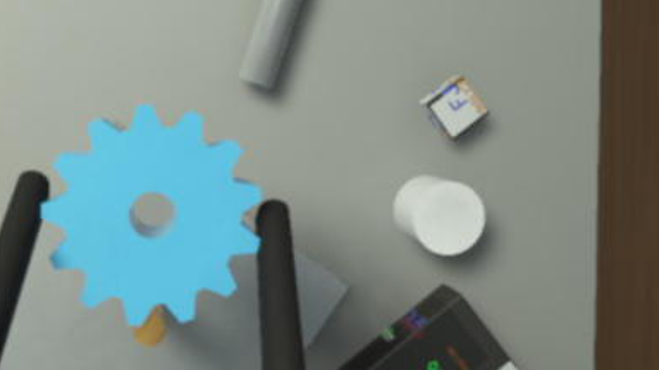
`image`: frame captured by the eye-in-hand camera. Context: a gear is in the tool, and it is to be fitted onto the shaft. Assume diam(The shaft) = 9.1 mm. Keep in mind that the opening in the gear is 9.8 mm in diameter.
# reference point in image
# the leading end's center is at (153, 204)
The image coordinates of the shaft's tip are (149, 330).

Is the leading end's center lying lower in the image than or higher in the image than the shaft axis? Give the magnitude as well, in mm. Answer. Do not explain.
Higher, 40.3 mm
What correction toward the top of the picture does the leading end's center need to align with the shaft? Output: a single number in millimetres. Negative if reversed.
-40.3
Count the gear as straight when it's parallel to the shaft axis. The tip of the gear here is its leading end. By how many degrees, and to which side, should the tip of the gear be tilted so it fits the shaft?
3° to the left
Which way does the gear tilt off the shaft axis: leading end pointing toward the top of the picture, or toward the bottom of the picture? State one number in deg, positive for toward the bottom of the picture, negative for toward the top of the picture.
+3
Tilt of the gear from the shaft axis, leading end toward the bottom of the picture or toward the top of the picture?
Down
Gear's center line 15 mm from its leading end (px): (152, 212)
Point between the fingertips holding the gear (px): (153, 199)
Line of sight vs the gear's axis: 6°
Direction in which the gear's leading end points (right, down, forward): [-0.03, 0.01, 1.00]
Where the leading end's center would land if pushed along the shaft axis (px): (149, 187)
